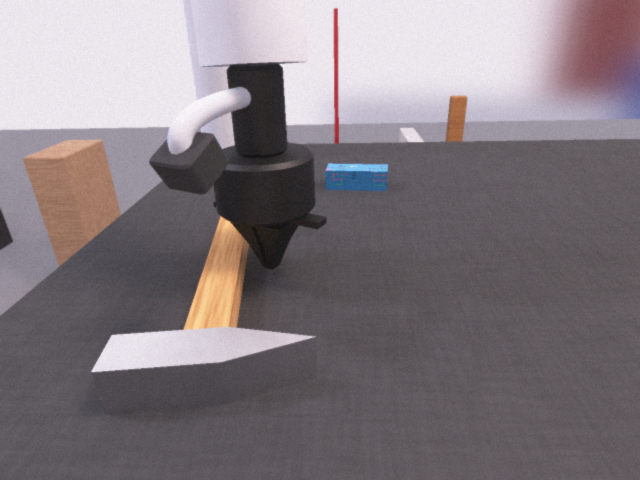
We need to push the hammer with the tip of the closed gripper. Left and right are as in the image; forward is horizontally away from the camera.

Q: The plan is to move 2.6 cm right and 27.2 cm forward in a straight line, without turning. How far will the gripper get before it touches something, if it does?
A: All the way
